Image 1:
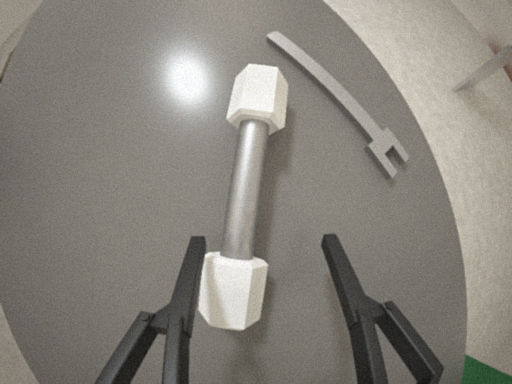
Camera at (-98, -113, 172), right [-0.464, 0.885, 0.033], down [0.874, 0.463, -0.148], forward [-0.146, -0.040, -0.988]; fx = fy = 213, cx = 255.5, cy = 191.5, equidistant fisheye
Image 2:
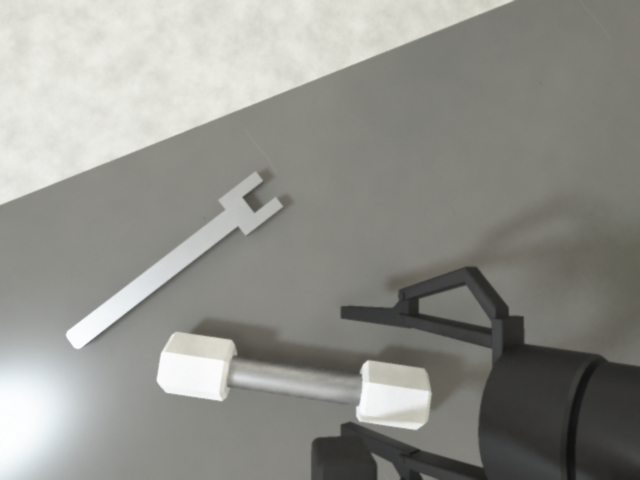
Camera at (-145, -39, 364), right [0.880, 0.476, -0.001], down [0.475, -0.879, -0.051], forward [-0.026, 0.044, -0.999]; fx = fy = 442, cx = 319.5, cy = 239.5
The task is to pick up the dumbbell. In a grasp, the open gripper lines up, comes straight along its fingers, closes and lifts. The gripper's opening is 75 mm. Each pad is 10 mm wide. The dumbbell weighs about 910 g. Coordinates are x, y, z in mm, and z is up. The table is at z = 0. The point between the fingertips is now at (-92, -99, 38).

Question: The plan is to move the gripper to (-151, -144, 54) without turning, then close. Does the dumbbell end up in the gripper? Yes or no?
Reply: No

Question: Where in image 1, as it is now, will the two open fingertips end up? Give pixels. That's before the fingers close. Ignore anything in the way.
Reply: (186, 123) and (305, 123)

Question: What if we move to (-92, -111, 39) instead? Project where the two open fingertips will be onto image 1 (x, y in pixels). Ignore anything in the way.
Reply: (189, 232) and (306, 231)

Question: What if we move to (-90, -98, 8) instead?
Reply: (214, 241) and (309, 239)

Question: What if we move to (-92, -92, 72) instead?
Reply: (205, 255) and (354, 249)

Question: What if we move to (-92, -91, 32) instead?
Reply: (217, 247) and (328, 244)

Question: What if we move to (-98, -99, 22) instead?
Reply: (213, 233) and (317, 231)
